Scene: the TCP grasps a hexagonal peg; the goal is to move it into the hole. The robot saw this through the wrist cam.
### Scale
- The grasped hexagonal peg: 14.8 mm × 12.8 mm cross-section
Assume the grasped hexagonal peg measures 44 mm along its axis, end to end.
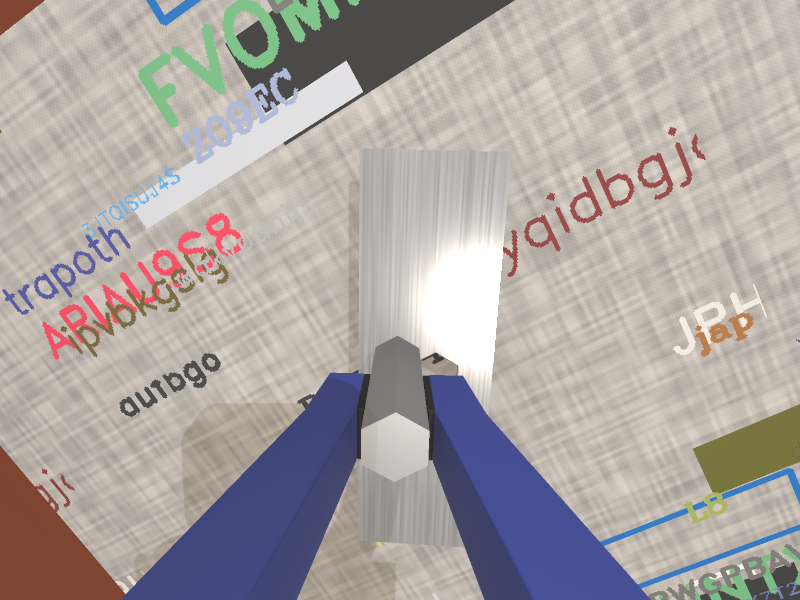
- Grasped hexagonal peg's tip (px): (397,359)
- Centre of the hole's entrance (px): (434,377)
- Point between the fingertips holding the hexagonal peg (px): (396,396)
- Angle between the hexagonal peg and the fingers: 0 degrees
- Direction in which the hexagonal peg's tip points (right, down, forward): [0.00, -0.22, 0.98]
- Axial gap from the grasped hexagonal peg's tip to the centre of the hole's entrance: 0.66 cm
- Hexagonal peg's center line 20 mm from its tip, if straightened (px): (392,390)
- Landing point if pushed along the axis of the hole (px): (398,351)
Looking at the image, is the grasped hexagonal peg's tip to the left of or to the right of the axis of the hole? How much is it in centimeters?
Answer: 1.16 cm left
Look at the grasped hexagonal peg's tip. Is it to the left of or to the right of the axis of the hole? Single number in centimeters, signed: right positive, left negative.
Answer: -1.16
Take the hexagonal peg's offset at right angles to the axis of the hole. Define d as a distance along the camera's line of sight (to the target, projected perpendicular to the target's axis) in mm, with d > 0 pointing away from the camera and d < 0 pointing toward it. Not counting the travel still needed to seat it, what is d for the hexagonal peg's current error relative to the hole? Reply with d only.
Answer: -8.4
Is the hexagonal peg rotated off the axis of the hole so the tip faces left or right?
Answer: Left
